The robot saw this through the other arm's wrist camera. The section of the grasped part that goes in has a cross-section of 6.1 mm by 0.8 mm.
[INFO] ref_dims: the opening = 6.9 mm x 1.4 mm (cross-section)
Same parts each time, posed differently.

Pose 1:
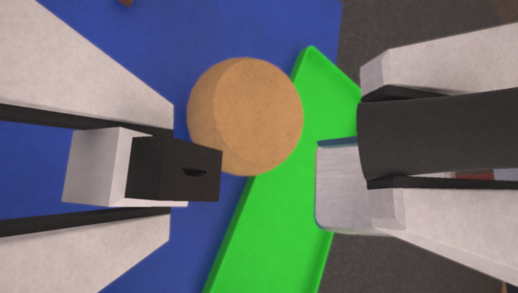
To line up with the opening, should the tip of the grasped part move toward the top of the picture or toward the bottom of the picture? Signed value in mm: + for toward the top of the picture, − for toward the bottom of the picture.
-4.5
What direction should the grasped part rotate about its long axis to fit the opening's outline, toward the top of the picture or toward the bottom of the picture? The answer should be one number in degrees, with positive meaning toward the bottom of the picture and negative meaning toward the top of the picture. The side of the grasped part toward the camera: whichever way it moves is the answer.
-3
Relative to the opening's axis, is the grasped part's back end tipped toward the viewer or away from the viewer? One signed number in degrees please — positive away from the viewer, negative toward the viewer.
2
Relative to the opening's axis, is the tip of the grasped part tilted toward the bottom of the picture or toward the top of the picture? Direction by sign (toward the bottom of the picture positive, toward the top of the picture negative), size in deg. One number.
4
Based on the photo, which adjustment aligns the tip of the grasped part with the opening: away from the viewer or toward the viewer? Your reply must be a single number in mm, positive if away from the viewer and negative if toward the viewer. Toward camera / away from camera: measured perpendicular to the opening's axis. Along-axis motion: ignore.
-6.4
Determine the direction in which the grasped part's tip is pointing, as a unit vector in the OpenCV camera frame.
[-0.90, 0.09, 0.44]

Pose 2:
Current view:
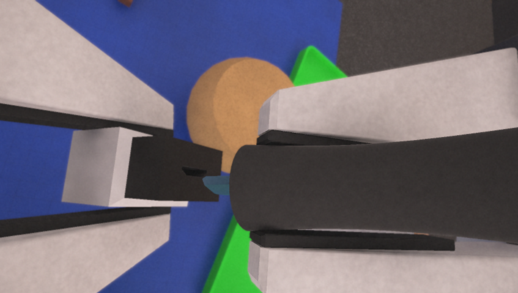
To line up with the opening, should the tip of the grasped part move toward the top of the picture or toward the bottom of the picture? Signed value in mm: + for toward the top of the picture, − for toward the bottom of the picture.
2.4
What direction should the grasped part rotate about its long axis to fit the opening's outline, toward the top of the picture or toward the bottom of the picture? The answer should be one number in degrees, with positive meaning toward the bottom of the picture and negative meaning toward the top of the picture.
21
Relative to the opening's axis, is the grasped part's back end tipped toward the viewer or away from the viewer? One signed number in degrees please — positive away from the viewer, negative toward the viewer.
5
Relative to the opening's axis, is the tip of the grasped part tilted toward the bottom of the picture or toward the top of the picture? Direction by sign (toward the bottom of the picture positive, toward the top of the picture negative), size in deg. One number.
3
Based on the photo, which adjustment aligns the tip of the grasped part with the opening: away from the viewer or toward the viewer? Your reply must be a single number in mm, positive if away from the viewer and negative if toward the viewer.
4.8
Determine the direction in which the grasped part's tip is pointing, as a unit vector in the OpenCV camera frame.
[-0.92, 0.06, 0.38]

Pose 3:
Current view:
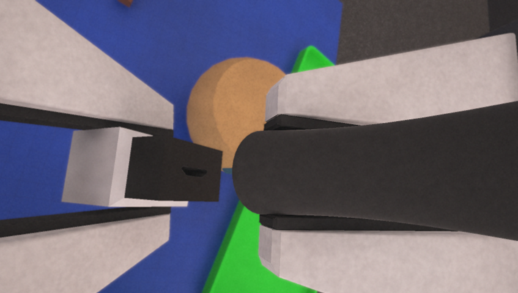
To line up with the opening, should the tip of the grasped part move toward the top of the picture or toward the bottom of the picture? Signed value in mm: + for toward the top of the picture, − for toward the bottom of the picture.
-0.1
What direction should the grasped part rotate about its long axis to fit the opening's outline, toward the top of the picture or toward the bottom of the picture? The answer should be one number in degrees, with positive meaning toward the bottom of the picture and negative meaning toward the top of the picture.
-1
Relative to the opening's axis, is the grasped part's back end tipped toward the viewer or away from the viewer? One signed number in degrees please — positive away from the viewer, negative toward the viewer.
-15
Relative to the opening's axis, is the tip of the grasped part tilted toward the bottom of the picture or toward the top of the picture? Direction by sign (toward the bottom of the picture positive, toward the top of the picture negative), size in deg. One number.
1
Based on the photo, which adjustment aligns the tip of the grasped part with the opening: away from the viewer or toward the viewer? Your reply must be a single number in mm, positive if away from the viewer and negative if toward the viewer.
1.4
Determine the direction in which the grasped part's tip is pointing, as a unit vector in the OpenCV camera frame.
[-0.74, 0.07, 0.67]

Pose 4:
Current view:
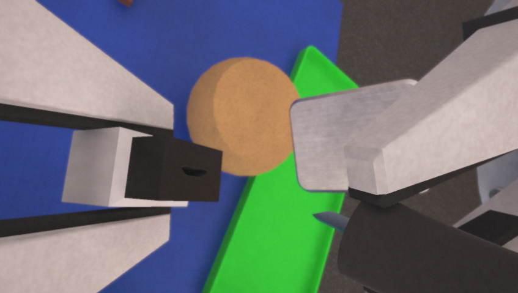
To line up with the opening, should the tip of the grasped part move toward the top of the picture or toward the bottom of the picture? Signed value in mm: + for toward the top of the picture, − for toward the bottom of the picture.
5.7
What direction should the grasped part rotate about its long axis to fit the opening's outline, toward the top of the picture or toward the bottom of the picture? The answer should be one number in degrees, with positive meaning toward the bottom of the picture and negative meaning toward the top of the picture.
-8
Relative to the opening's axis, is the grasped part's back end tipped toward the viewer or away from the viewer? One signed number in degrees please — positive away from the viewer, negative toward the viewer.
-12
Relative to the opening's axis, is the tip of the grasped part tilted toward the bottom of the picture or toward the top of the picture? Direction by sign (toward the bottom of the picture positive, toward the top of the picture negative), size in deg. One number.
-18
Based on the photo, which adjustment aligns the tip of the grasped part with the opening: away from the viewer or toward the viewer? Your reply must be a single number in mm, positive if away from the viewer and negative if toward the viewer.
-3.6
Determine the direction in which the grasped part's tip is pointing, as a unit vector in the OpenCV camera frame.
[-0.72, -0.25, 0.65]

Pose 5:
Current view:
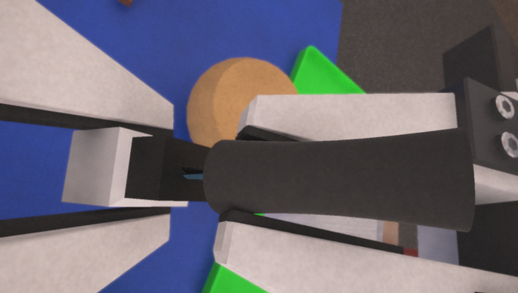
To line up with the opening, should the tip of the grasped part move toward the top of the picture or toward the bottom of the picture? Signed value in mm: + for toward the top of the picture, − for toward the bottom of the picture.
0.7
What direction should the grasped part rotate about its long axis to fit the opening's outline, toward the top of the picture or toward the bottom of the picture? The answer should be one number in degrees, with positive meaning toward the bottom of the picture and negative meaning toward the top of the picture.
-8
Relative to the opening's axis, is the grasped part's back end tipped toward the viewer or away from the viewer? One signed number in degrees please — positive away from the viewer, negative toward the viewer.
3
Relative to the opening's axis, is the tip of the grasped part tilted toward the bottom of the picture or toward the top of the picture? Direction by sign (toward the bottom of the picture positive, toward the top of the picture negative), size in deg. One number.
1
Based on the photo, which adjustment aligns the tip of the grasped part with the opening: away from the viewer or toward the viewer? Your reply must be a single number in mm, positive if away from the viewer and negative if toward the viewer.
1.6
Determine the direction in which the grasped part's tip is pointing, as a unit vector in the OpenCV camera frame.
[-0.91, 0.04, 0.42]

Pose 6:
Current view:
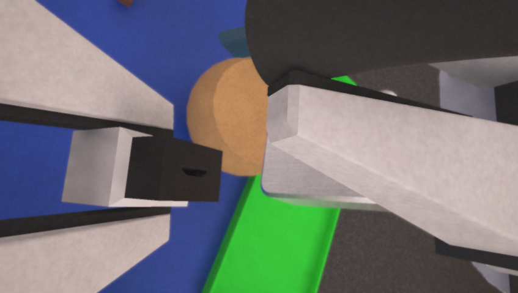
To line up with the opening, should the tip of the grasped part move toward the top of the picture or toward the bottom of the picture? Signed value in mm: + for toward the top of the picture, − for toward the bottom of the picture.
-18.4
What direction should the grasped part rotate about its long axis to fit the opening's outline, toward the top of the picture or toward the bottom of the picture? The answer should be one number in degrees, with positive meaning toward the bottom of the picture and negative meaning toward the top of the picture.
7
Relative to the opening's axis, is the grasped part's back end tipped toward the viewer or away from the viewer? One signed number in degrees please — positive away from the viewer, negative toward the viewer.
-2
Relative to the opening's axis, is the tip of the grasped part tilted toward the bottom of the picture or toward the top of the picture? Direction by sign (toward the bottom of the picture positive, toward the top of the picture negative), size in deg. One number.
-1
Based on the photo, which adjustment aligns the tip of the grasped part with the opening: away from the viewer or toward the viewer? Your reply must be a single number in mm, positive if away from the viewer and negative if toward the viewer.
5.2
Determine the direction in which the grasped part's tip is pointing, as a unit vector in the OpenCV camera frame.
[-0.87, 0.01, 0.49]

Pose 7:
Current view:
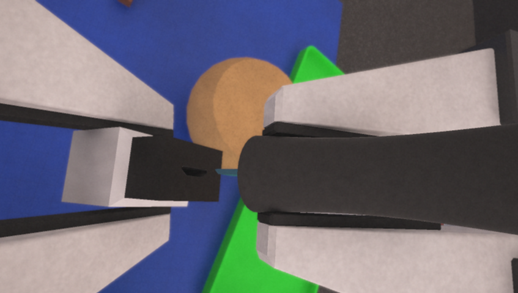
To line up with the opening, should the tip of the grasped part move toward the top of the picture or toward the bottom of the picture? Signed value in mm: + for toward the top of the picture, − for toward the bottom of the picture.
0.0
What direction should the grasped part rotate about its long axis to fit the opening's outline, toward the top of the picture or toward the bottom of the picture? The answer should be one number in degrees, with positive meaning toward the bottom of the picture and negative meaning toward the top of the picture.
0
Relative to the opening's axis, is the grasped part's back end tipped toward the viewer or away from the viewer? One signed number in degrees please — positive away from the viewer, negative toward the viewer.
0
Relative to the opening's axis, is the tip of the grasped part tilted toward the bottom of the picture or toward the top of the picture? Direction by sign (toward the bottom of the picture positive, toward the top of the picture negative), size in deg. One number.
0
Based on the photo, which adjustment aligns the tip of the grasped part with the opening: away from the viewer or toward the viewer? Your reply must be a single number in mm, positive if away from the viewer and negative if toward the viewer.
0.0
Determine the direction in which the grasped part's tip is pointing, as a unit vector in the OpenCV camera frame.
[-0.88, 0.03, 0.47]

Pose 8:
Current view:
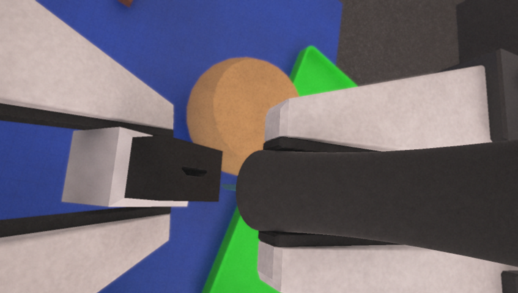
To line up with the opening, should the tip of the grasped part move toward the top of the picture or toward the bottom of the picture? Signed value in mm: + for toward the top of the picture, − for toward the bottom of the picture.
2.5
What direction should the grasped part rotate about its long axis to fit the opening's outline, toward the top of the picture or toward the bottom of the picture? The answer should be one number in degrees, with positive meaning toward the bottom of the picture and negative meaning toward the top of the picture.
3
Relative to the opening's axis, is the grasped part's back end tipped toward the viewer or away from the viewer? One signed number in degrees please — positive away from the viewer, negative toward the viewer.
-10
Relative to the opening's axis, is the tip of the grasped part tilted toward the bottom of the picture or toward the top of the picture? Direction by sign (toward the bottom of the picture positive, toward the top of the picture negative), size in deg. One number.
0
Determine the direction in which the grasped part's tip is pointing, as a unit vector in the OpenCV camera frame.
[-0.79, 0.05, 0.61]
